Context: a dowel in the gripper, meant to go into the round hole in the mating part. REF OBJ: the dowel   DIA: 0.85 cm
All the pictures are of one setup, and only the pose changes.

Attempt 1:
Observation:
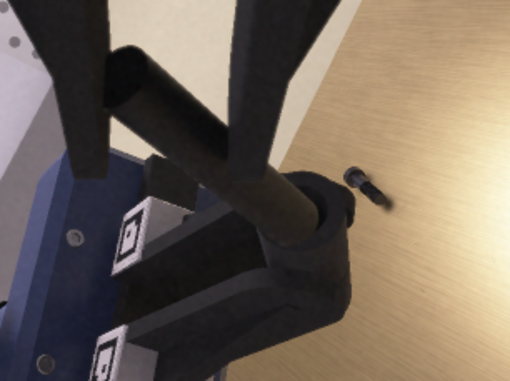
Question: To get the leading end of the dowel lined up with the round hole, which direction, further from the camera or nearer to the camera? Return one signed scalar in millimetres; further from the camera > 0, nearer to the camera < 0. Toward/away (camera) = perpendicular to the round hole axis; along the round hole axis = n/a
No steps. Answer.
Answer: 7
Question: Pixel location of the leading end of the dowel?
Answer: [293, 221]
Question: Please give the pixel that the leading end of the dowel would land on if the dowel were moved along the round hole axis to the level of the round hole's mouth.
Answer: [298, 247]
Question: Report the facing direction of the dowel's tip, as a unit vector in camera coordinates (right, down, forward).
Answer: [0.57, 0.35, 0.74]
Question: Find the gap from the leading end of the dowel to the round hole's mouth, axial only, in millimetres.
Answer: 10 mm

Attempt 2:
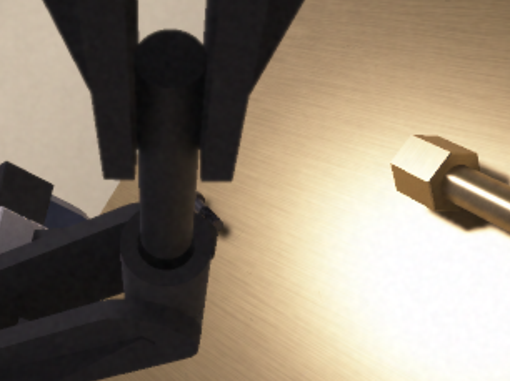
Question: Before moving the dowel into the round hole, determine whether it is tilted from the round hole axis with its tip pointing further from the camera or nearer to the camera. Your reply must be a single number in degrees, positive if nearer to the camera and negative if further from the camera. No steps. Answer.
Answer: 0
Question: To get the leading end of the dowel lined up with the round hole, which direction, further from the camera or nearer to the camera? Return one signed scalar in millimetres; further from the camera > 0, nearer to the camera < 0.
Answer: 0
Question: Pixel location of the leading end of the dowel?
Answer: [166, 235]
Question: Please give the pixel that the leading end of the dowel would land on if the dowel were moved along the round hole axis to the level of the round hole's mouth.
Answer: [166, 243]
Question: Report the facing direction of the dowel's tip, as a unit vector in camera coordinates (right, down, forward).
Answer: [0.02, 0.43, 0.90]
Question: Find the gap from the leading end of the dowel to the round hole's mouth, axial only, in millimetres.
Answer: 3 mm

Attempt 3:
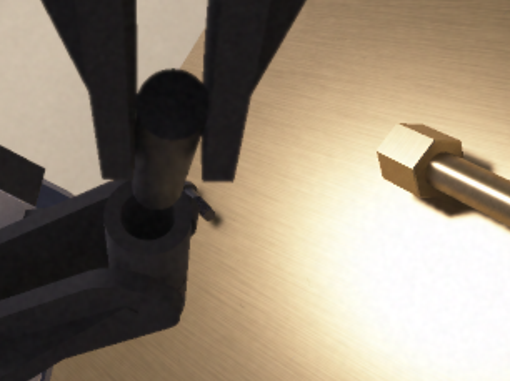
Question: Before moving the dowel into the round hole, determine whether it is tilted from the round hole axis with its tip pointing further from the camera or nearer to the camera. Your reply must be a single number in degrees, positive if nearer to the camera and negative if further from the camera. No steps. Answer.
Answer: -18
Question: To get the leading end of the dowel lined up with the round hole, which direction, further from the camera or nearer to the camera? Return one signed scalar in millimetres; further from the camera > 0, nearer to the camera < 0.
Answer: -1
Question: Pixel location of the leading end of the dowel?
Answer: [157, 185]
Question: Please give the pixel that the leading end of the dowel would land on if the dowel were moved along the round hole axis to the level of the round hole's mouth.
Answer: [157, 208]
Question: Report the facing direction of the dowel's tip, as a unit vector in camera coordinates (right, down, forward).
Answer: [-0.02, 0.14, 0.99]
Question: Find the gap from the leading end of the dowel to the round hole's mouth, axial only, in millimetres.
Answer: 8 mm

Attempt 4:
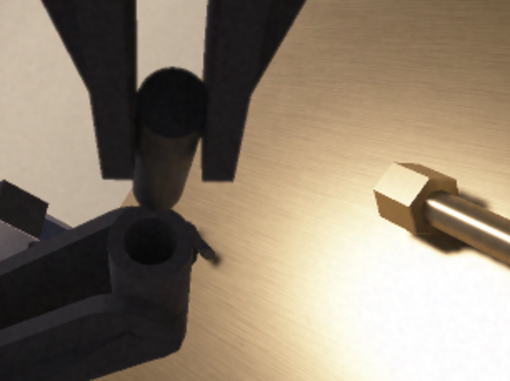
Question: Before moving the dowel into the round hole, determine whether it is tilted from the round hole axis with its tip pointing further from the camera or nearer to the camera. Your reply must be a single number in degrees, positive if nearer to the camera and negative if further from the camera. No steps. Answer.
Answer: -20
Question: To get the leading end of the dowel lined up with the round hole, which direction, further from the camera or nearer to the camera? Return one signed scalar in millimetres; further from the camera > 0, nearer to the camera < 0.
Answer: -3
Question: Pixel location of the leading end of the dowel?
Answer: [157, 186]
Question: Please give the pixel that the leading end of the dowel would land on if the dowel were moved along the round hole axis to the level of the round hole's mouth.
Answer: [157, 228]
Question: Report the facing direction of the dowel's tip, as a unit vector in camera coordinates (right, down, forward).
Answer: [-0.01, 0.15, 0.99]
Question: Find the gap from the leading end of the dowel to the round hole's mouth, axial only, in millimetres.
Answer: 14 mm

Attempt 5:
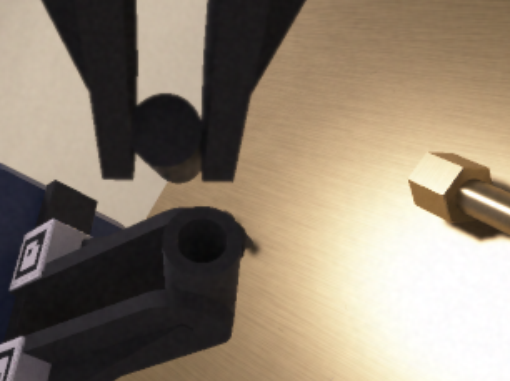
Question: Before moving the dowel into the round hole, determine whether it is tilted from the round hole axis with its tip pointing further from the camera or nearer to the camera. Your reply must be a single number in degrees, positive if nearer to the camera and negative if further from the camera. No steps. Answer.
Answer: -29
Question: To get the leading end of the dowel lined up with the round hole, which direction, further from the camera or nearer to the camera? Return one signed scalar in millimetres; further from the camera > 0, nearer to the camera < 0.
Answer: -1
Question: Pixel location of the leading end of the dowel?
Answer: [178, 158]
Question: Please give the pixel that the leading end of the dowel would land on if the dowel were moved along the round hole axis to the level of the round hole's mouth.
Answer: [180, 235]
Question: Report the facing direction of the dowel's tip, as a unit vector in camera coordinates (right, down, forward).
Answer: [0.08, -0.02, 1.00]
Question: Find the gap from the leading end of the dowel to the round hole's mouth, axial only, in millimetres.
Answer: 28 mm

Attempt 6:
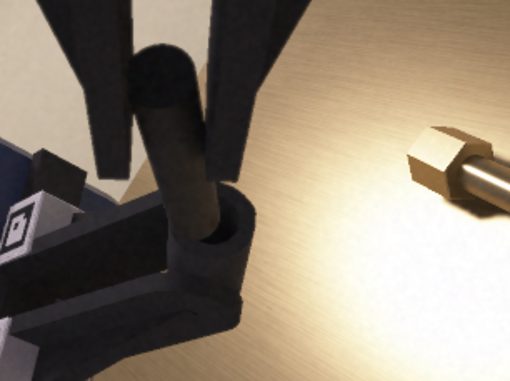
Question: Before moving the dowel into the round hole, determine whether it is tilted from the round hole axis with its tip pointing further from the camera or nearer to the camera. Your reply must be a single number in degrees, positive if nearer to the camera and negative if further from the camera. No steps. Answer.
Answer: -8
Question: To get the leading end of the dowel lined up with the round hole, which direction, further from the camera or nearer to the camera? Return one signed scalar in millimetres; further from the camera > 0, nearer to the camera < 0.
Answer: 5
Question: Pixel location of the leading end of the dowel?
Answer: [194, 216]
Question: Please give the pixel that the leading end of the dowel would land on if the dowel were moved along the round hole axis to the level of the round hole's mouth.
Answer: [192, 242]
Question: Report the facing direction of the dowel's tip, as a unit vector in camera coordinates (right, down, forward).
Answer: [0.14, 0.32, 0.94]
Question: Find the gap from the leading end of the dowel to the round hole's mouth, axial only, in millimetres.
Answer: 10 mm

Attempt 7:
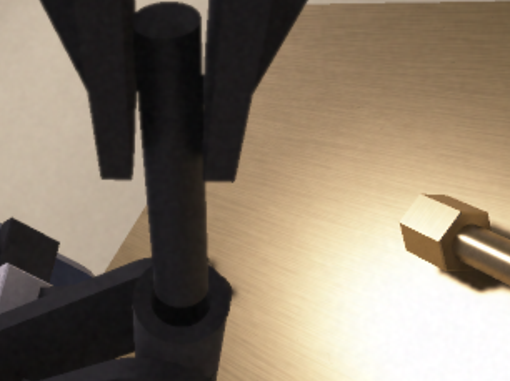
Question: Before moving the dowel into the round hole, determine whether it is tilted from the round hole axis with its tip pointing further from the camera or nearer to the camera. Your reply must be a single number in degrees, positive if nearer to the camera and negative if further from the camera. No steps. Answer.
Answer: 16
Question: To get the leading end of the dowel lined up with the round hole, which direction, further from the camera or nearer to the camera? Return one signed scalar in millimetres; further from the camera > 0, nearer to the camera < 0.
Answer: 0
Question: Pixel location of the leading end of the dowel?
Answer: [181, 286]
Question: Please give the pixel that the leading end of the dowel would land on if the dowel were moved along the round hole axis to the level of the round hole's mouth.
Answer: [180, 296]
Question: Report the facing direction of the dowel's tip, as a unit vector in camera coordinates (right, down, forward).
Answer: [0.07, 0.71, 0.70]
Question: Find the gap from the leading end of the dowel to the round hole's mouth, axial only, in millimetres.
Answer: 4 mm
